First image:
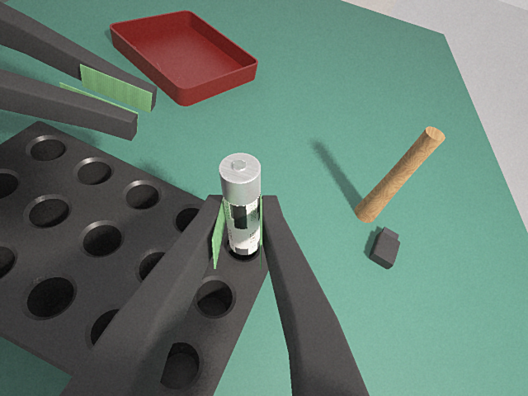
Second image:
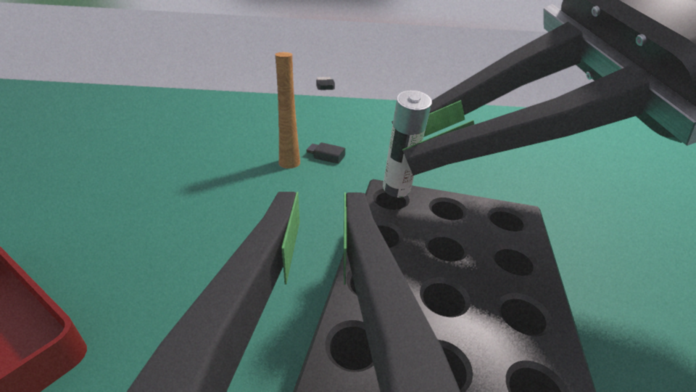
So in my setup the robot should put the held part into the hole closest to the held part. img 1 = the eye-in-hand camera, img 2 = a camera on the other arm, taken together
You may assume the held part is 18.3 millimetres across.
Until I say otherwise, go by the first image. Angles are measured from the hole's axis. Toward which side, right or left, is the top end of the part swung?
left
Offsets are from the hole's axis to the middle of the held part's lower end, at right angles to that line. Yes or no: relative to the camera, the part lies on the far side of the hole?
No
